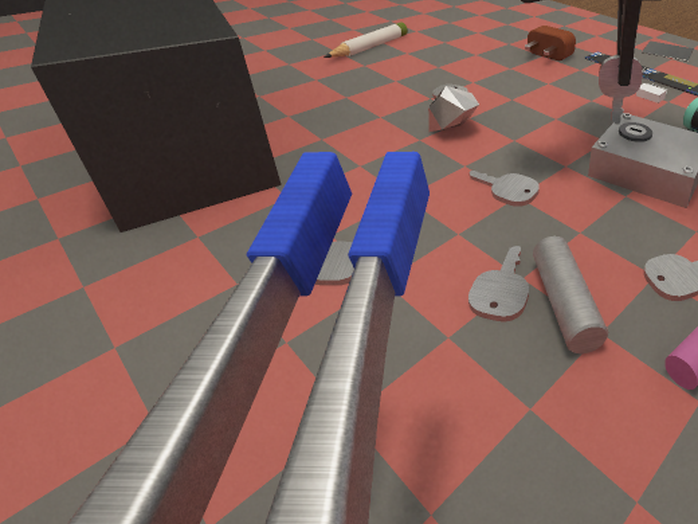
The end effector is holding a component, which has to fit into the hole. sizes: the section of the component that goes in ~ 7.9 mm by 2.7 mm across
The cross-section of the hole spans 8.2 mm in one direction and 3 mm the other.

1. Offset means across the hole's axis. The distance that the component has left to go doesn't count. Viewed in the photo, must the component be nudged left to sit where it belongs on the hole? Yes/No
No
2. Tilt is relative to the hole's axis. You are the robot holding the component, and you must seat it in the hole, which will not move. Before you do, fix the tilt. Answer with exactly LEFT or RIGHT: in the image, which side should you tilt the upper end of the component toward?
RIGHT
